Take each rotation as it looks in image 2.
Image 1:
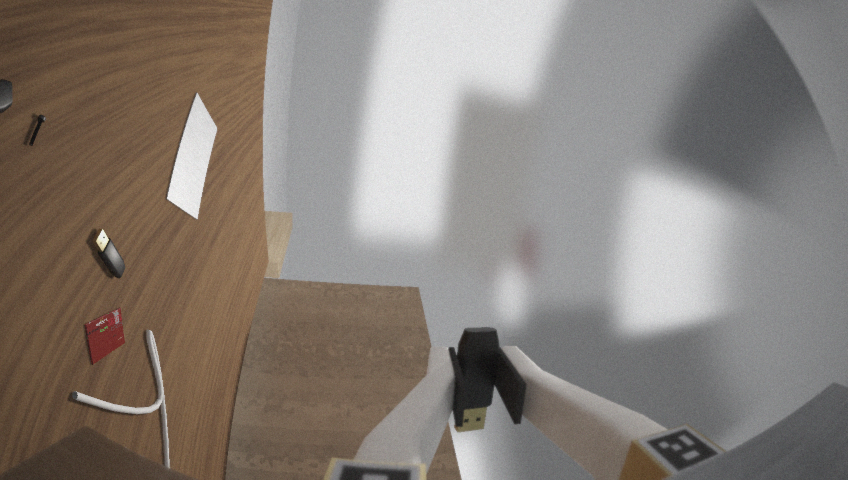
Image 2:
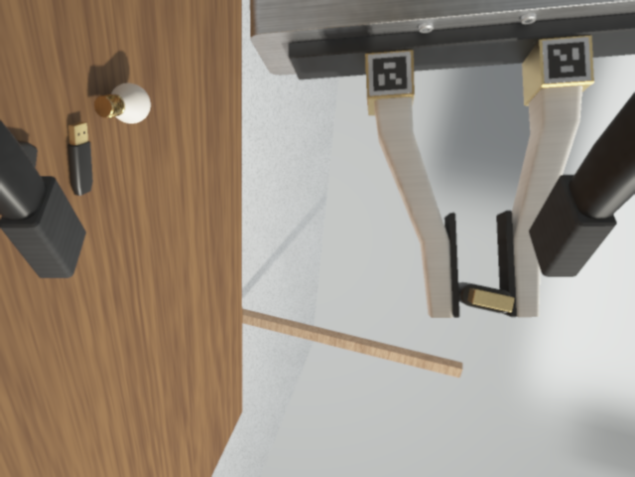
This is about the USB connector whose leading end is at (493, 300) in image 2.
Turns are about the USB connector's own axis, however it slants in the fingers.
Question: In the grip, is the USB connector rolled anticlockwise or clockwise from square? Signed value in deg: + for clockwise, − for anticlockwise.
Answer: 14
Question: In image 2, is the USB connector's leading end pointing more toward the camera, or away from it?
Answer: toward
